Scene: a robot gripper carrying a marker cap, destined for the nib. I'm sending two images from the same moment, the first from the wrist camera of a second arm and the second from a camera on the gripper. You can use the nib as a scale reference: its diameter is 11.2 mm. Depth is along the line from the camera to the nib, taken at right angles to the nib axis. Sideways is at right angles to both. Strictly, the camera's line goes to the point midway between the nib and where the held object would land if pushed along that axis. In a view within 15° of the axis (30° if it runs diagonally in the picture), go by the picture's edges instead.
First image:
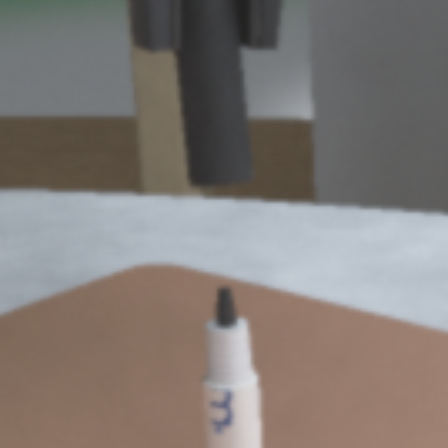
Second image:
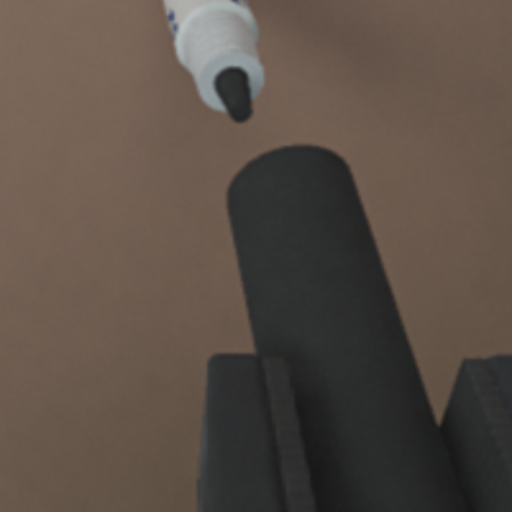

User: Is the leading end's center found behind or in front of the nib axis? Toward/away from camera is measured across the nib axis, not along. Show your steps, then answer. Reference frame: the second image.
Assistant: The second image: leading end at (288, 191), nib at (241, 112)
The first image: leading end at (221, 183), nib at (224, 288)
Let g be the gap along the axis, d the offset away from the second image's camera, and s the offset to the right in the second image
s ≈ 2.3 mm
In the second image it looks 10.6 mm out along the axis: 0.53 g + 0.85 d - 0.01 s = 10.6
In the first image it looks 24.3 mm out along the axis: 0.95 g + 0.25 d - 0.2 s = 24.3
Solving: g = 27.2 mm, d = -4.5 mm
Answer: In front

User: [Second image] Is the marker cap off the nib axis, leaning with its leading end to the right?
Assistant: Yes

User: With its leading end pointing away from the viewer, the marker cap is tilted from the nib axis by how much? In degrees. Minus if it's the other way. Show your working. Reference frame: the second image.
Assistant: If it were straight, the marker cap would be seen about 37° from end-on
It's seen about 45° from end-on
Its rear end leans 45 - 37 = 8° away from the viewer, so its leading end points toward the viewer
Answer: -8

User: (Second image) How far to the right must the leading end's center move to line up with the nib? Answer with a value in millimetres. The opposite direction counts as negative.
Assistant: -2.3

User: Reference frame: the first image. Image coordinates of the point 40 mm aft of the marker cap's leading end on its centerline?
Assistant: (203, 11)

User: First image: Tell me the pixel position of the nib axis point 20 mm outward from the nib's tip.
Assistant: (218, 209)

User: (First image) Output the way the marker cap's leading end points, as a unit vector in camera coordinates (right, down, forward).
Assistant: [0.10, 0.94, 0.32]

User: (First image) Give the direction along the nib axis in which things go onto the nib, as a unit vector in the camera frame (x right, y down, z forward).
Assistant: [0.06, 0.89, 0.45]

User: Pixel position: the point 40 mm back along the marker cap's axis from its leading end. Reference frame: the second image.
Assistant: (369, 497)

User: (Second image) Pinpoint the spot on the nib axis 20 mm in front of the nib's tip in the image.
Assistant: (267, 191)

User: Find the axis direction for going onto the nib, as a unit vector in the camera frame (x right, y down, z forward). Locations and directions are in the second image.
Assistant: [-0.03, -0.65, 0.76]

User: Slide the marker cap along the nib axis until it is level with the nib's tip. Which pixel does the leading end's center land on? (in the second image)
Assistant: (248, 81)

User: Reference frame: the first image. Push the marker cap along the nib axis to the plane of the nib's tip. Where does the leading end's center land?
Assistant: (228, 295)

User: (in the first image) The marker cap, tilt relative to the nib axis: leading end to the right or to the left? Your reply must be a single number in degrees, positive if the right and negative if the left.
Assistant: +2

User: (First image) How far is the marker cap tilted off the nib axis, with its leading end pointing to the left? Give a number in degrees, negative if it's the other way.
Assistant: -2
